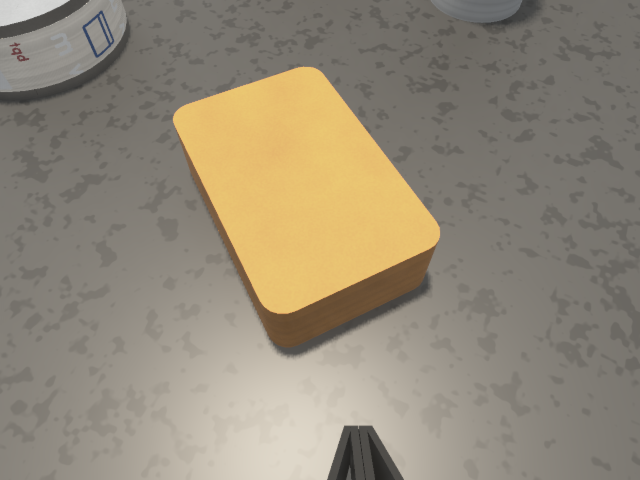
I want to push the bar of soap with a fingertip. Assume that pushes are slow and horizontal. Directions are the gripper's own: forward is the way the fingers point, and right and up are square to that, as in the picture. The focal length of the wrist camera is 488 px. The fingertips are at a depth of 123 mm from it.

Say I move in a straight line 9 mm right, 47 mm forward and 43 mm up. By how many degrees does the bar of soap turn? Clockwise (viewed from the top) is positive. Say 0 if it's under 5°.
-15

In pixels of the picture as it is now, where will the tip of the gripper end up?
[376, 230]

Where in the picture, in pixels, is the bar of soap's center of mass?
[297, 194]

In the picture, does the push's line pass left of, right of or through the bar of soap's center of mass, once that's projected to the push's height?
Right of it
